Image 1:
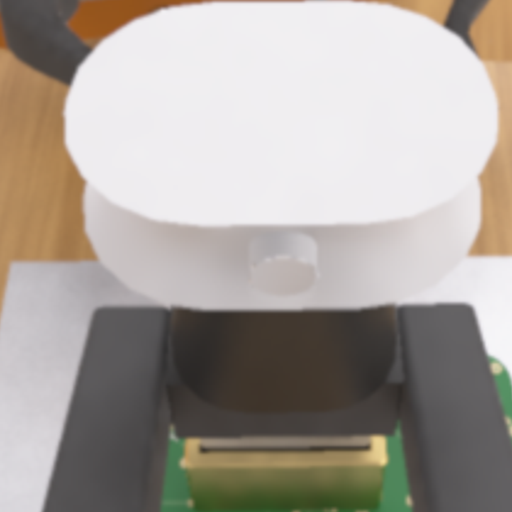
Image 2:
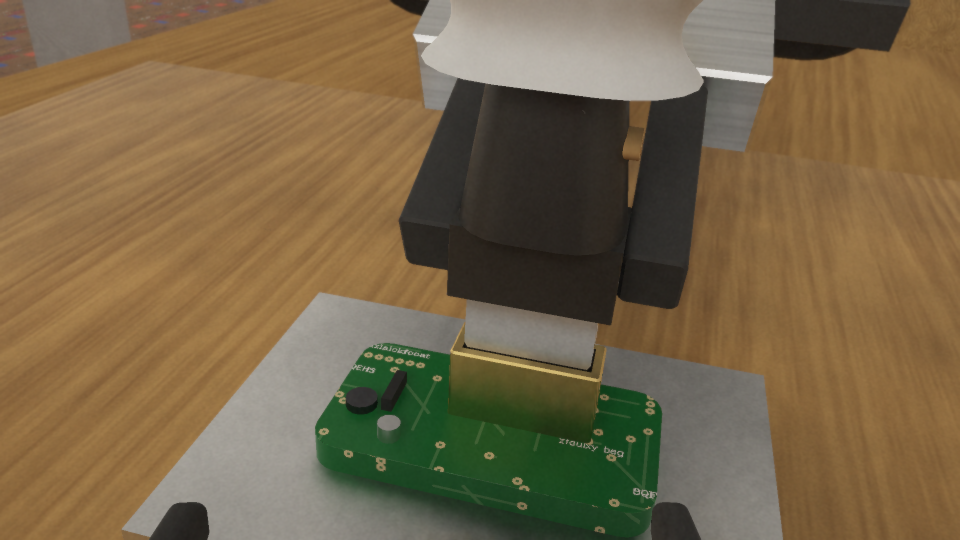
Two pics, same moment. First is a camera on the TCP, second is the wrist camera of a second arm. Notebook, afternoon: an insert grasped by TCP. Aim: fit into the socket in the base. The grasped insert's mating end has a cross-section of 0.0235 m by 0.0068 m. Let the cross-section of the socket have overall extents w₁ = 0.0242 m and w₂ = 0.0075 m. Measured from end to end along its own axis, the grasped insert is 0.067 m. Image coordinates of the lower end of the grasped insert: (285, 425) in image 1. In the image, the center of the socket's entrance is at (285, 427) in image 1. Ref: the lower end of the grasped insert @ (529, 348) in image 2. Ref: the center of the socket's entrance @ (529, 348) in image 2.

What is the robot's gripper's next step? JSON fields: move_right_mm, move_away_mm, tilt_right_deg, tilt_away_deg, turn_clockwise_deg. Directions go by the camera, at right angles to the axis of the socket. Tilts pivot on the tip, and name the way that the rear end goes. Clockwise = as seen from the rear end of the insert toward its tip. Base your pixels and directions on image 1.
{"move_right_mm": 0.0, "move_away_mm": -0.2, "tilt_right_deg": 0, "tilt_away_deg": 0, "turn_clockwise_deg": 0}
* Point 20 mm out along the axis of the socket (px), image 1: (284, 353)
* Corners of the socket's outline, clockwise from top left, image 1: (201, 403), (368, 401), (372, 451), (198, 452)
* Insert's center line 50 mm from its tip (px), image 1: (282, 209)
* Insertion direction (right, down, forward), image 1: [0.01, 0.70, 0.72]
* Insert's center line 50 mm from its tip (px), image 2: (558, 85)
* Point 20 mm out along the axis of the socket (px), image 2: (539, 255)
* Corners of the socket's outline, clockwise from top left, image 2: (472, 325), (596, 349), (591, 372), (462, 347)
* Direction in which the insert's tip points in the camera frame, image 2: [-0.06, 0.87, 0.50]
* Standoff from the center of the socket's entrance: 0 mm
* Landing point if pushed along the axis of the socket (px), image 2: (529, 348)
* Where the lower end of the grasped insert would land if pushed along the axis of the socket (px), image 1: (285, 425)
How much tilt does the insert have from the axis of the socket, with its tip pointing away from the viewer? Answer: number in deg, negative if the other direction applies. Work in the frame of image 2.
0.0
